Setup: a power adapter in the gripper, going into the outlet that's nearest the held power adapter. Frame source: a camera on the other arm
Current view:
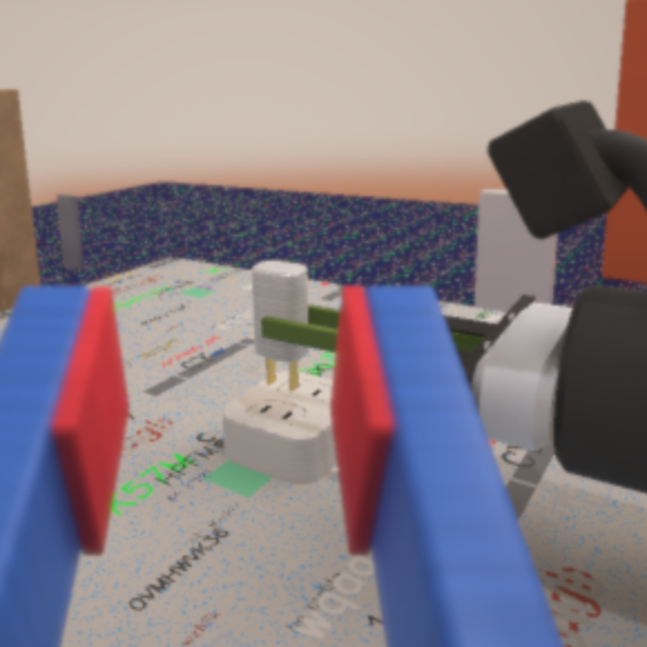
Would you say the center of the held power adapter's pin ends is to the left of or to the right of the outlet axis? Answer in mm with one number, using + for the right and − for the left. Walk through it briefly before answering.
Leading end at (282, 386), outlet at (276, 412)
Gap along the axis ≈ 13.4 mm
Pushed straight in, it lands at (283, 411)
Its miss has a component of 6.9 px to the right
Scale that way ≈ 2.06 px/mm
Offset = 6.9 / 2.06 = 3.3 mm
Answer: 3.3
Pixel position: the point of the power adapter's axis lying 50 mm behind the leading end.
(279, 286)
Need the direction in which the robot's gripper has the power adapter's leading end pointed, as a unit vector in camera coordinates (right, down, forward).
[0.04, 0.97, 0.23]
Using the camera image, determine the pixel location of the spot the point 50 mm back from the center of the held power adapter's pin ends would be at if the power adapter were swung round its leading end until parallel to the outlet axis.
(279, 286)
